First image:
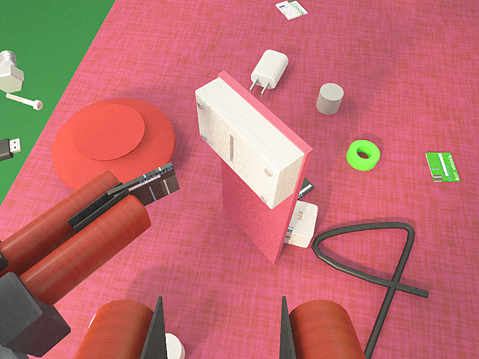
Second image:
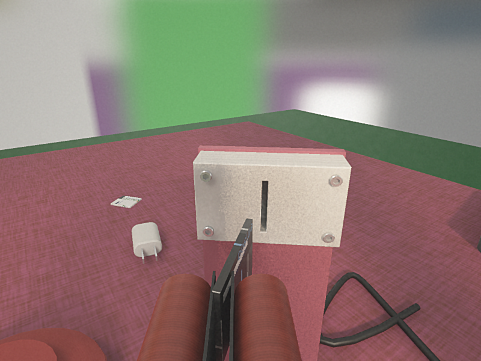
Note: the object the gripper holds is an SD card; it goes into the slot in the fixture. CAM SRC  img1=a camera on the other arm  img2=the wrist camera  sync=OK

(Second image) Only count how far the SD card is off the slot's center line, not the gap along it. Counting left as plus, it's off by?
4 mm
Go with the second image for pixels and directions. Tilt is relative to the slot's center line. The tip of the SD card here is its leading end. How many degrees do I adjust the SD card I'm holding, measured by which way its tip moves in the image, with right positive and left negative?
-10.2°
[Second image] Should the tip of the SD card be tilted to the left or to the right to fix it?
The tip should be tilted to the left.
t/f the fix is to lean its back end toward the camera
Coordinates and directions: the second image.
true
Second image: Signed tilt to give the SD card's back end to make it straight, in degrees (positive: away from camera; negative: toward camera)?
-2.4°
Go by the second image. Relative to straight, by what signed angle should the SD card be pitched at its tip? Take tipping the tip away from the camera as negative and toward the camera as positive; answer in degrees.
-2.4°
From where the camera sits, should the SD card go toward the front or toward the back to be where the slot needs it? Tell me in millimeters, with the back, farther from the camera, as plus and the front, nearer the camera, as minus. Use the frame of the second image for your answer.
+1 mm
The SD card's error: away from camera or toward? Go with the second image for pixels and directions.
Toward the camera.
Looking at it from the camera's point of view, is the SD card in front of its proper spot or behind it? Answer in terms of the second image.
front
